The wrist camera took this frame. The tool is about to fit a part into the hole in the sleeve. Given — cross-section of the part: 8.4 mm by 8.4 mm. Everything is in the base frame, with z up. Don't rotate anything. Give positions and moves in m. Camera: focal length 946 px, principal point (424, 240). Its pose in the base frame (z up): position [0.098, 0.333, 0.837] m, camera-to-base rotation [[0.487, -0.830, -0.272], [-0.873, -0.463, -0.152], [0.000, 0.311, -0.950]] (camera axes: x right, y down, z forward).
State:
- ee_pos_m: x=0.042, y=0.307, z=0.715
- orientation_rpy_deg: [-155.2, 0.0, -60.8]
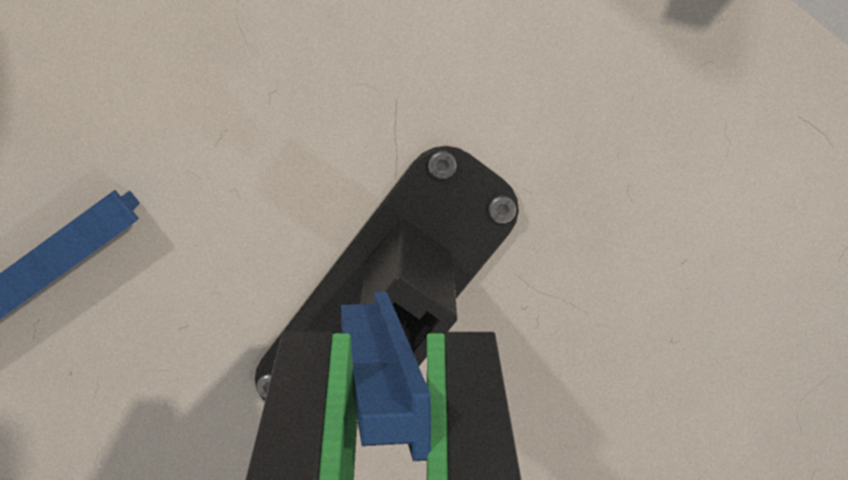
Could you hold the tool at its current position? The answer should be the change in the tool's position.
x=0.000, y=0.000, z=0.000
